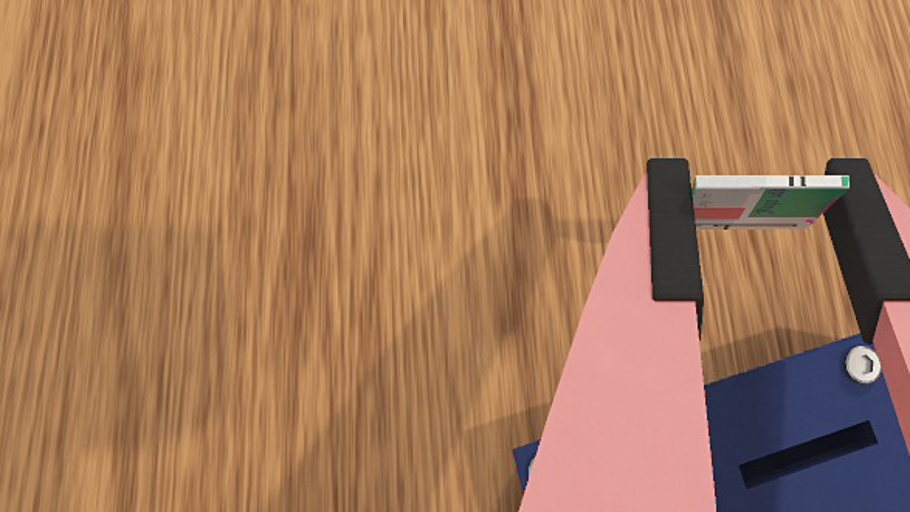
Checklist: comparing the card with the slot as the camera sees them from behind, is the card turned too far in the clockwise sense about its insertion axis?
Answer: Yes
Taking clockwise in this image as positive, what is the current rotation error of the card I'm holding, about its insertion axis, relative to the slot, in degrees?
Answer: +17°
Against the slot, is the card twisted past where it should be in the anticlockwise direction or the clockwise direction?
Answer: clockwise
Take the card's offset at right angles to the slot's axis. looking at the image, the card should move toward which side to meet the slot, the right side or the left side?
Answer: the right side
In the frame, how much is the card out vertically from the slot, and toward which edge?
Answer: 41.6 mm, toward the top edge
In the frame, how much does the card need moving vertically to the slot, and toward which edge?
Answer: 41.6 mm, toward the bottom edge
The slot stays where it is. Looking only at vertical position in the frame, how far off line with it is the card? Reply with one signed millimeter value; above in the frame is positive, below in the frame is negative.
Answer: +41.6 mm
